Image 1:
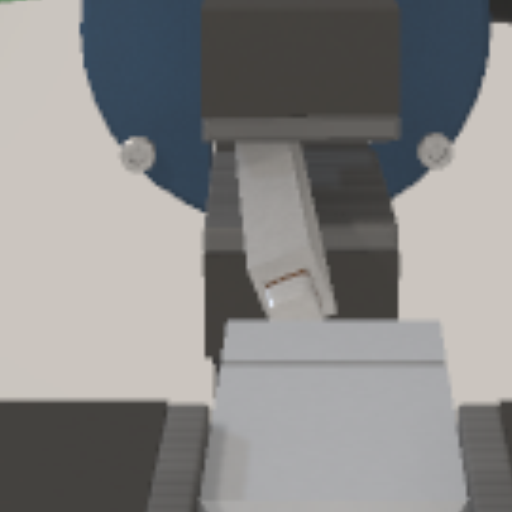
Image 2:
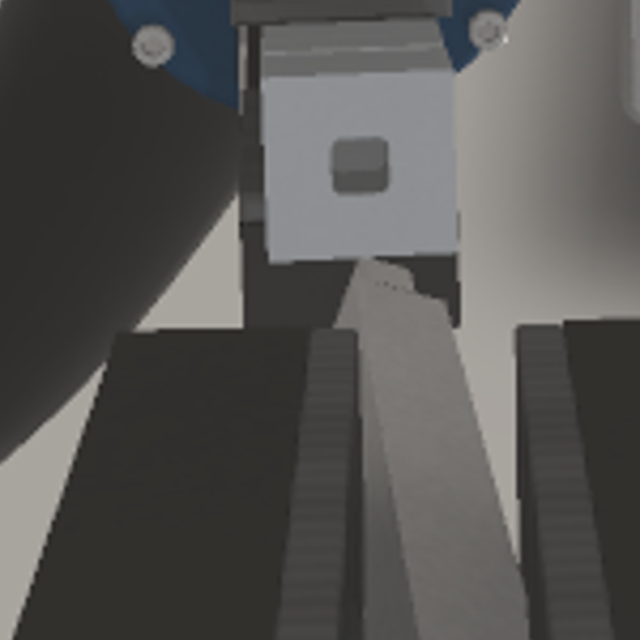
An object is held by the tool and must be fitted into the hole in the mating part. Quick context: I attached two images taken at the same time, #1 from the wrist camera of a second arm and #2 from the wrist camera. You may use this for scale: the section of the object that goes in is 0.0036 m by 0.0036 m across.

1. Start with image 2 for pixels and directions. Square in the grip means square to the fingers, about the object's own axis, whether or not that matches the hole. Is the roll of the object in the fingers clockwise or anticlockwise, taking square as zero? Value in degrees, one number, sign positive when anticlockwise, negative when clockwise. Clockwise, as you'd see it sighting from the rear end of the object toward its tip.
-21
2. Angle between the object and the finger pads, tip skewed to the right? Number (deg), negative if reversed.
-6
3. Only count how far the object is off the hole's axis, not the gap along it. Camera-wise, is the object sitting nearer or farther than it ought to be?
farther
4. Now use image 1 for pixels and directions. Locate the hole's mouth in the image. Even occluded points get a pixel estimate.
(333,419)
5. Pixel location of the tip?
(297,319)
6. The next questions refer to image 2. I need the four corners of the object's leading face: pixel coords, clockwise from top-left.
(359,254), (413,269), (394,319), (341,304)
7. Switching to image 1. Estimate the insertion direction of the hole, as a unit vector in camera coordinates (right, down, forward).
[0.00, 0.21, -0.98]
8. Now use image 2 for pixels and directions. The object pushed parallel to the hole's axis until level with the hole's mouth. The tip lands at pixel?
(364,202)
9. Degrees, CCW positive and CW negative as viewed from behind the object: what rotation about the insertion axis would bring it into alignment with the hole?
21°
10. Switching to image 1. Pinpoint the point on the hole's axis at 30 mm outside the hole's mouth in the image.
(333,254)
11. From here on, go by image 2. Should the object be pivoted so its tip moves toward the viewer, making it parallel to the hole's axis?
No
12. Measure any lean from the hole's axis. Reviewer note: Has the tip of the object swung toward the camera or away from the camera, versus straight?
The tip has swung 5° toward the camera.
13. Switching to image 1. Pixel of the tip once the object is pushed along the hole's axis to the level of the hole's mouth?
(292,416)
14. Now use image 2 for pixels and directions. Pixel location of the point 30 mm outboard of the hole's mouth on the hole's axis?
(385,337)
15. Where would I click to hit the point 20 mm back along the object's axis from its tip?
(413,459)
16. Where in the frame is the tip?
(377,287)
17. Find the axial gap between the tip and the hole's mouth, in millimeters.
15.9 mm
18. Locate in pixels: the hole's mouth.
(360,166)
